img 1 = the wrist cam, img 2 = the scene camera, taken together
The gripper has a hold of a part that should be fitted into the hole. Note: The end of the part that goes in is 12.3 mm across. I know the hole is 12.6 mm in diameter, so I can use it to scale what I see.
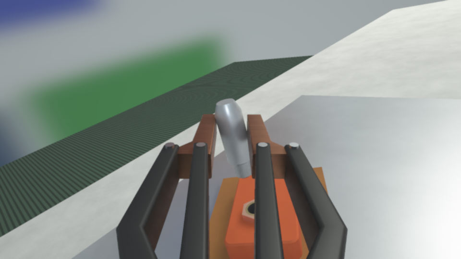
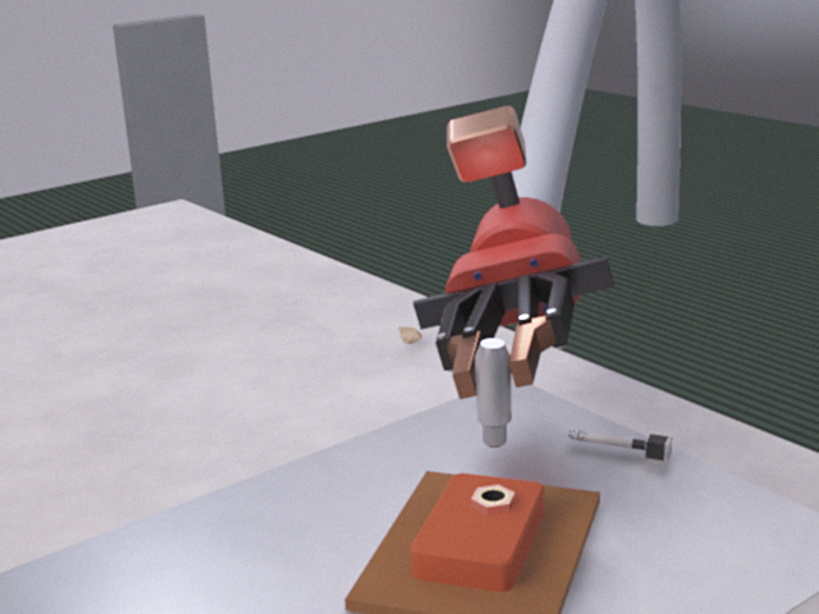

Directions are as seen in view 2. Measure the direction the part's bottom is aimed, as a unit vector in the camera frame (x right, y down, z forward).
[0.04, 0.93, 0.35]
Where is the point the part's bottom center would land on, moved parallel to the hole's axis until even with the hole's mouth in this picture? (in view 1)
(254, 208)
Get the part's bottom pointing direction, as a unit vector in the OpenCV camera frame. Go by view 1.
[0.24, 0.89, 0.38]
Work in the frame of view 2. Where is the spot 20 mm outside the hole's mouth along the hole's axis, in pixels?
(492, 461)
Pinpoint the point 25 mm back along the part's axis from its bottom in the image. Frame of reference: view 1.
(236, 143)
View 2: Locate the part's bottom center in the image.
(494, 443)
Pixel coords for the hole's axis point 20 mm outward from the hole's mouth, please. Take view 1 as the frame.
(250, 185)
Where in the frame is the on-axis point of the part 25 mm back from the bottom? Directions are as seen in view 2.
(493, 398)
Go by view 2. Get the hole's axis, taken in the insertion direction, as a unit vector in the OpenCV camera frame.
[0.04, 0.93, 0.35]
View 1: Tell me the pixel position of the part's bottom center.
(244, 174)
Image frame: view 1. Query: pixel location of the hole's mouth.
(255, 208)
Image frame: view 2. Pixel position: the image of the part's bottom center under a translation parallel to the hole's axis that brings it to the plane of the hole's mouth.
(495, 495)
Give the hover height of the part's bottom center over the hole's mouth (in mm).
30
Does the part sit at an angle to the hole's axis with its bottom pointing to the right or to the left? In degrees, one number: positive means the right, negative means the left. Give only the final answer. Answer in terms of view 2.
0
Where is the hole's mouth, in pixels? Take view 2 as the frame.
(493, 495)
